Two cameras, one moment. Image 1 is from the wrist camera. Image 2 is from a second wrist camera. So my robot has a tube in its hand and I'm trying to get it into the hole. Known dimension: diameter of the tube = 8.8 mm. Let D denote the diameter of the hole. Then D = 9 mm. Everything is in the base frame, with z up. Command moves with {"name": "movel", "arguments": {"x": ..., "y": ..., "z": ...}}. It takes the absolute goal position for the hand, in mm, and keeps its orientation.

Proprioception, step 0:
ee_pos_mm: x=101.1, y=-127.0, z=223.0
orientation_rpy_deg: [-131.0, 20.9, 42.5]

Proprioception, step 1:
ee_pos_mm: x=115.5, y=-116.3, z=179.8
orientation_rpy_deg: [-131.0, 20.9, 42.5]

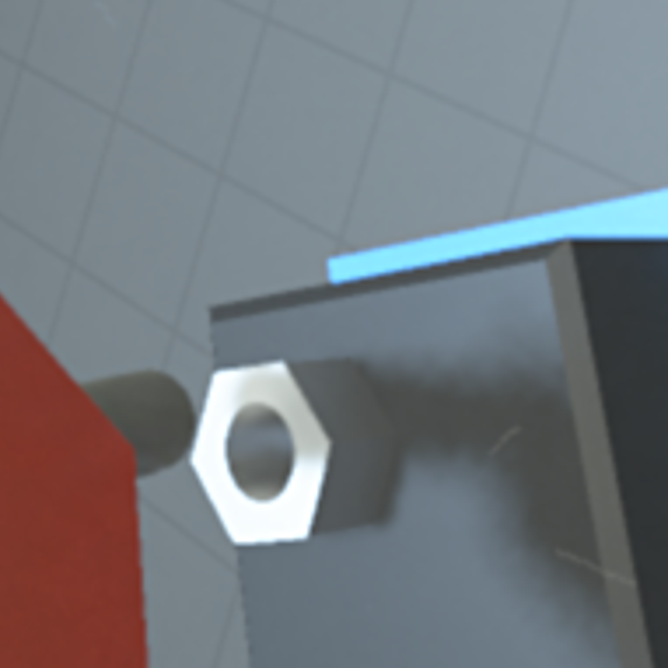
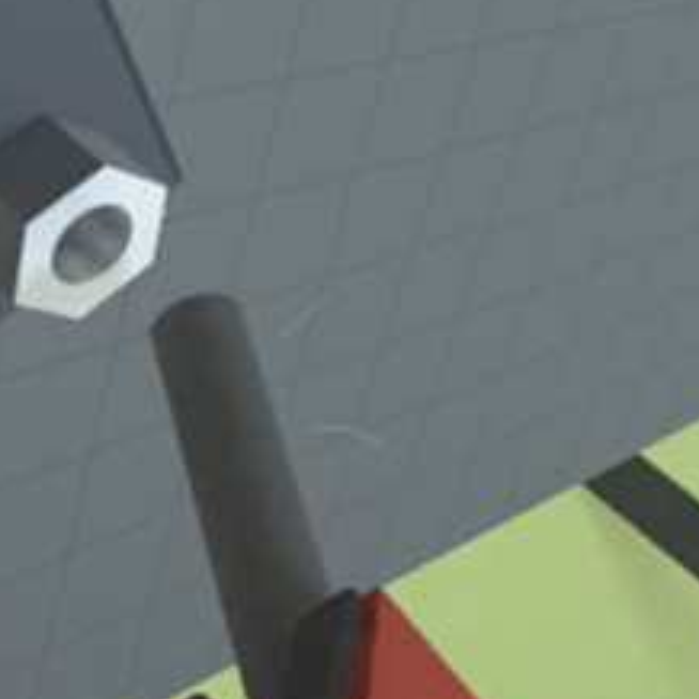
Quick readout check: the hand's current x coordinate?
115.5 mm
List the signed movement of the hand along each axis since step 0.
x=14.4, y=10.7, z=-43.2
